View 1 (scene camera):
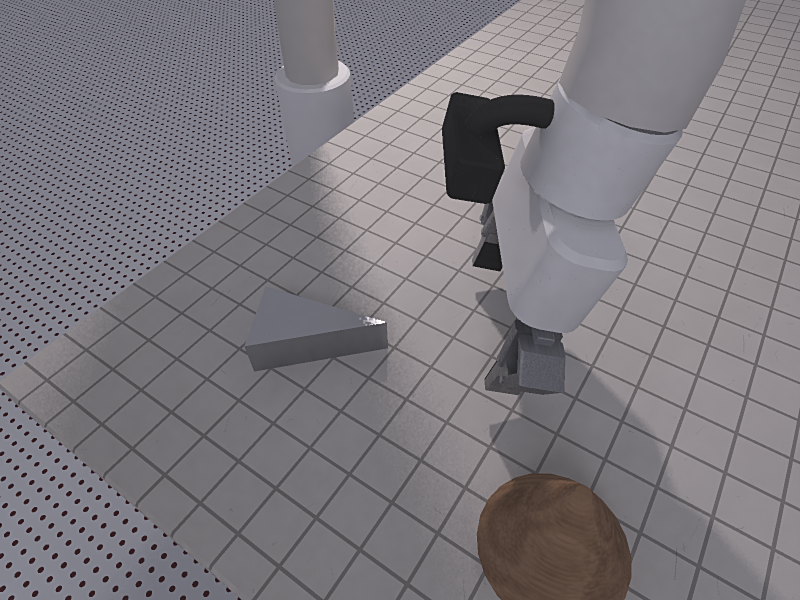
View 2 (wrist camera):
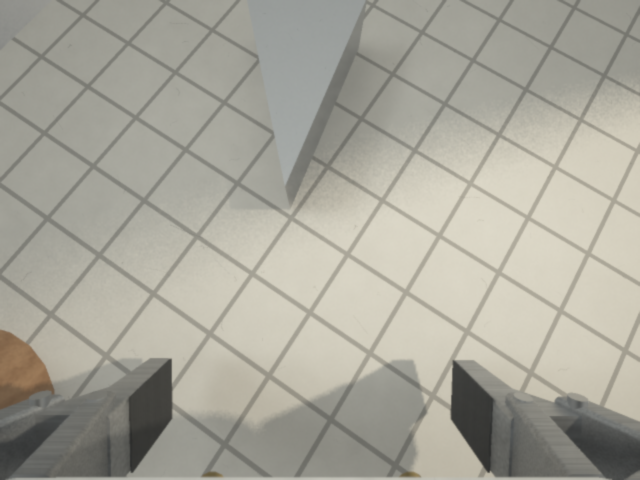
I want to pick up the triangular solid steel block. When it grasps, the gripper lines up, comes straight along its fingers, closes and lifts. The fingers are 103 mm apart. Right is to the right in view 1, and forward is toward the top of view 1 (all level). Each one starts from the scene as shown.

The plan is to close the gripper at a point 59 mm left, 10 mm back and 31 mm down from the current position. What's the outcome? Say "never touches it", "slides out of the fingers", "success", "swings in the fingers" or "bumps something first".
bumps something first

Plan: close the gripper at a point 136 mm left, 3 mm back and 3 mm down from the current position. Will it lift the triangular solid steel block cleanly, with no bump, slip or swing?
Yes

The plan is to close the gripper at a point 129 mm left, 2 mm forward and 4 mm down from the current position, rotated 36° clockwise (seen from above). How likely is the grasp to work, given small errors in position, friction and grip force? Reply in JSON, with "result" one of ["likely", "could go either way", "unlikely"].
{"result": "could go either way"}

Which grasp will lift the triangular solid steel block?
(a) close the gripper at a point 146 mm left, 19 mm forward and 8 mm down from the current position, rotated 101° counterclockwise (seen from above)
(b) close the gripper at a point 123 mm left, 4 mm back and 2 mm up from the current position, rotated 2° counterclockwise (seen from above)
(b)

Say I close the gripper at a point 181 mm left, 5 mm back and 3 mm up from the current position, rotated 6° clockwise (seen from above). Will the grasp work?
No

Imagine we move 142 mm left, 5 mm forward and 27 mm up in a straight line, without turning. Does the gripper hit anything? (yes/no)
no

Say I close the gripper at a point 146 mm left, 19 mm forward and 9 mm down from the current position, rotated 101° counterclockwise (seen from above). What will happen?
It slips out as the fingers close.

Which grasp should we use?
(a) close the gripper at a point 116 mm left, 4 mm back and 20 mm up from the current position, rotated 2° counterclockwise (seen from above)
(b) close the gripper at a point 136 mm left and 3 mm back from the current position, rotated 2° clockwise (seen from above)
(b)

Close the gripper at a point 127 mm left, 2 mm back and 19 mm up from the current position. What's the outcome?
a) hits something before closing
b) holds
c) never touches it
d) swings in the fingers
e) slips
c

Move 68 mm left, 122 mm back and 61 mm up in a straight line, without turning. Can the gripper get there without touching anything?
Yes
